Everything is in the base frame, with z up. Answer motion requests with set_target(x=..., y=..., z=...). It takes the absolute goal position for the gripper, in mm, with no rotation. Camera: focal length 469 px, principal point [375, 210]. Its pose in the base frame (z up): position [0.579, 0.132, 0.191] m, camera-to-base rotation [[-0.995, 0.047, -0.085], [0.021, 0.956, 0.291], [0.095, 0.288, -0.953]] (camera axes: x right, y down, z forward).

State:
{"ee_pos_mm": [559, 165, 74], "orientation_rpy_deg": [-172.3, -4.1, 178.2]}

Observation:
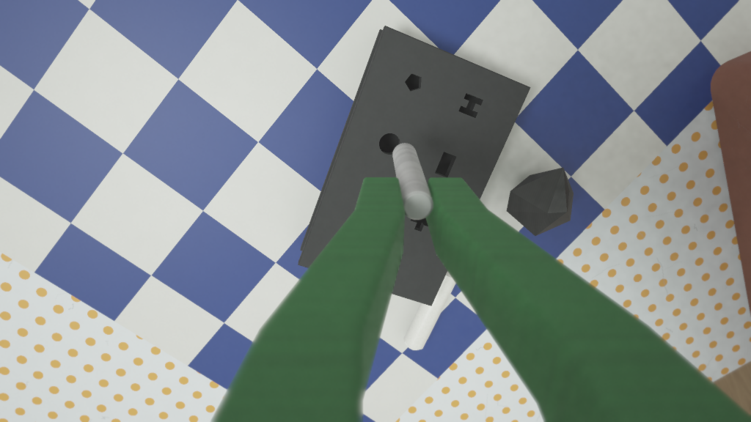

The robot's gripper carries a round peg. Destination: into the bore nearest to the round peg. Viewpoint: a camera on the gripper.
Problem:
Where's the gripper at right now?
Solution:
[559, 165, 74]

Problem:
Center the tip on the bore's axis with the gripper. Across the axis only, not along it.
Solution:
set_target(x=561, y=166, z=74)

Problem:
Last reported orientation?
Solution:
[-172.3, -4.1, 178.2]
